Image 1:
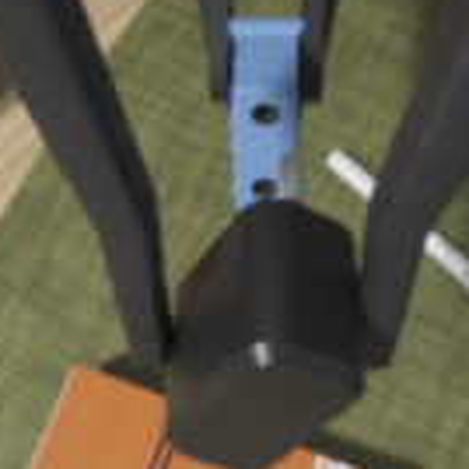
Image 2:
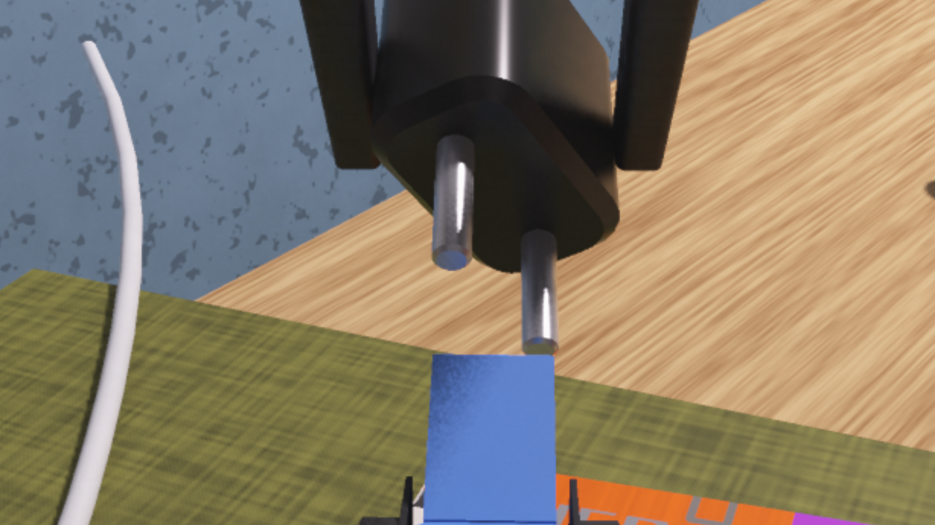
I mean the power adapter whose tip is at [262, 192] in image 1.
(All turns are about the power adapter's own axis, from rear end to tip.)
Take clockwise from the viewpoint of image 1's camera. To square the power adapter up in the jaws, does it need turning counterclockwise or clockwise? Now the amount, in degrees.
Counterclockwise, 31.3 degrees

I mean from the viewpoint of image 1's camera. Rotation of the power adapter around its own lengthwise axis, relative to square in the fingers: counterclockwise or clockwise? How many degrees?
Clockwise, 31.3 degrees

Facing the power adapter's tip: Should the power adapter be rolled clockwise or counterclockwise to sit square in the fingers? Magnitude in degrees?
Clockwise, 31.3 degrees

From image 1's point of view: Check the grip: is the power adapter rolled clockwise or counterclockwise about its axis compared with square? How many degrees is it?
Clockwise, 31.3 degrees
